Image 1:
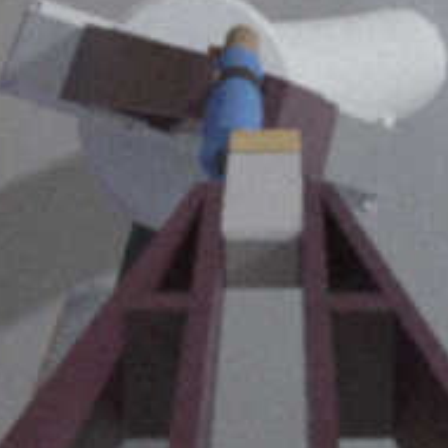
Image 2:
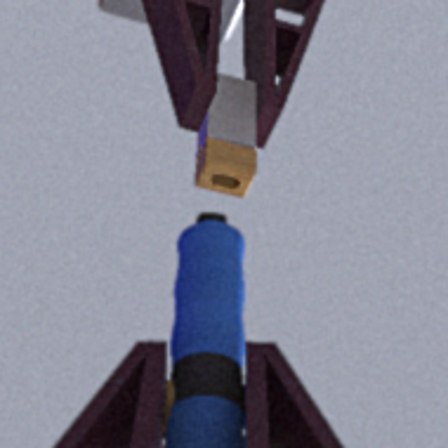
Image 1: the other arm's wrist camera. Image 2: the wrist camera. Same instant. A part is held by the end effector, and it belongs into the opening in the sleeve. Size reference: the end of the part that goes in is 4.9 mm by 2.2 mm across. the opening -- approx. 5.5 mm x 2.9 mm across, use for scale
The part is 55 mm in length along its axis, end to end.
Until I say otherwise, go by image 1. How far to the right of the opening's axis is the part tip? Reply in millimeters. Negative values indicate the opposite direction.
-5

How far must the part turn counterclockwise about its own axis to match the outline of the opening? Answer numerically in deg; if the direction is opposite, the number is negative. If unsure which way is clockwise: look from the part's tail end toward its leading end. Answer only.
-14

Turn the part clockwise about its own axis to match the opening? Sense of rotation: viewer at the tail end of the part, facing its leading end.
Yes

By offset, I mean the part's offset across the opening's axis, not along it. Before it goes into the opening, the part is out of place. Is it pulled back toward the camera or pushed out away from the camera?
Pushed out

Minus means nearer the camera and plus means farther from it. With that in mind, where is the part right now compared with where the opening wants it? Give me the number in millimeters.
+14 mm

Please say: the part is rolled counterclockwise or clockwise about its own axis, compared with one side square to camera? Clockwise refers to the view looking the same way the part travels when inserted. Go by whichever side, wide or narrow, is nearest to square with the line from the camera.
Counterclockwise

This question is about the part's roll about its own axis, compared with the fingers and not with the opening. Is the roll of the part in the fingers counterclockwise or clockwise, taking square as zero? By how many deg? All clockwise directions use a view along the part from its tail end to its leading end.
Clockwise, 4°

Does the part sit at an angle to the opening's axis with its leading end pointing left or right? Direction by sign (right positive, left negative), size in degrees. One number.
0

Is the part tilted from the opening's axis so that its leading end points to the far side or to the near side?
Near side

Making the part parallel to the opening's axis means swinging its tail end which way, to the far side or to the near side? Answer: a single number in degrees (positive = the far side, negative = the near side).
-2
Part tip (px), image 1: [228, 172]
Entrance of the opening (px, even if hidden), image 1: [265, 152]
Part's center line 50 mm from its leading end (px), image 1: [241, 50]
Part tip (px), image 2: [212, 217]
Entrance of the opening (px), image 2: [225, 181]
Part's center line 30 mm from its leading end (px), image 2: [205, 412]
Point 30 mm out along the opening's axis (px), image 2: [220, 340]
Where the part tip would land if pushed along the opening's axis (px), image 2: [216, 118]
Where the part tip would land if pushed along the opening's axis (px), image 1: [220, 251]
